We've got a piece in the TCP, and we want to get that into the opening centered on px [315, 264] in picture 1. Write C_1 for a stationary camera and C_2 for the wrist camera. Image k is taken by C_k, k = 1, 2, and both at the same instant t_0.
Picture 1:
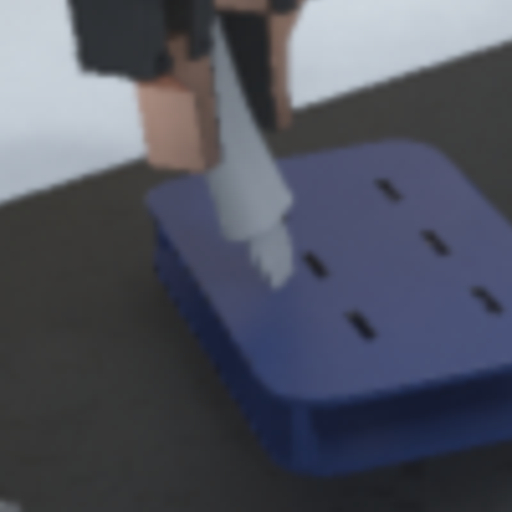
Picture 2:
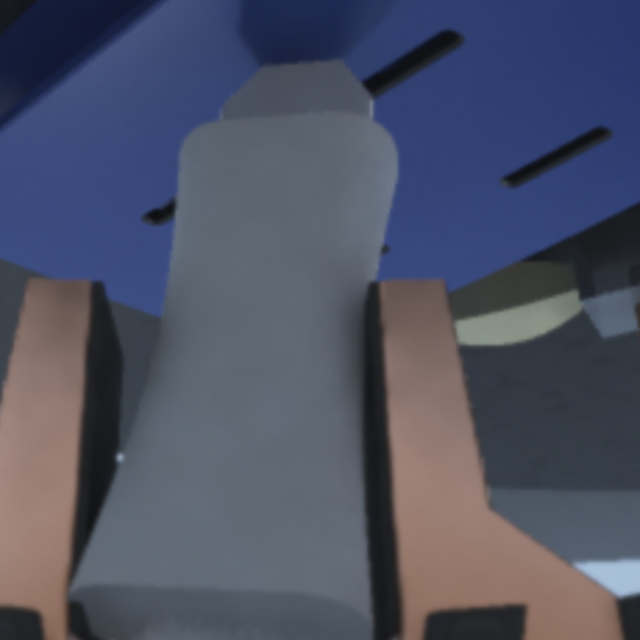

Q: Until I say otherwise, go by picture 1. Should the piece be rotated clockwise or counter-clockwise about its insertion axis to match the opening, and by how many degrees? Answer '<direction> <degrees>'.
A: counter-clockwise 37

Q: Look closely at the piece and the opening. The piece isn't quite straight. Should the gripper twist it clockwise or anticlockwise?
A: anticlockwise

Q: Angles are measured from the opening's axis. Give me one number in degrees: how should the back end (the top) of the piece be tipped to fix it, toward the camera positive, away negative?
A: +3°

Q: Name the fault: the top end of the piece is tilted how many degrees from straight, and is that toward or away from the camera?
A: 3 degrees away from the camera

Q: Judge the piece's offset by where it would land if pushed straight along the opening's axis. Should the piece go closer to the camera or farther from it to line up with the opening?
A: Farther

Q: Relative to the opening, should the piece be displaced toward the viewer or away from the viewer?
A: Away from the viewer

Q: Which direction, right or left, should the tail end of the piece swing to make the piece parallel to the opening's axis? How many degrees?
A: 16 degrees right

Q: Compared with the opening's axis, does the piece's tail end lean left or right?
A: Left

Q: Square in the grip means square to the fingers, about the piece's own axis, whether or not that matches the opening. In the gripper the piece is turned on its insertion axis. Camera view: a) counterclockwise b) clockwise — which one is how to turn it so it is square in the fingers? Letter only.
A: b

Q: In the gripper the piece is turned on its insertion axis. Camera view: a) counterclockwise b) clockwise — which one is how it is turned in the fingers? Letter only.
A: a
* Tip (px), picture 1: (284, 279)
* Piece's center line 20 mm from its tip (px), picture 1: (252, 202)
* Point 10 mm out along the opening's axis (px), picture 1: (311, 225)
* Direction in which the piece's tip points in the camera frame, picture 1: [0.34, 0.91, 0.24]
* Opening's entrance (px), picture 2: (401, 69)
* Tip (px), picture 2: (302, 68)
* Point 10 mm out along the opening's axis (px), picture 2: (408, 144)
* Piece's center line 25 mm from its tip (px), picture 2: (278, 230)
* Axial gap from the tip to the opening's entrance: 0.6 mm
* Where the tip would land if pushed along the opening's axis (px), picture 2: (302, 63)
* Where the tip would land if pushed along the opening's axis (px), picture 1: (284, 281)

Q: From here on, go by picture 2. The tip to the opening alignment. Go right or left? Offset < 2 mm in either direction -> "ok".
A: Right

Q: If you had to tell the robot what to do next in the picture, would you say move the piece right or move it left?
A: I'd say move it right.
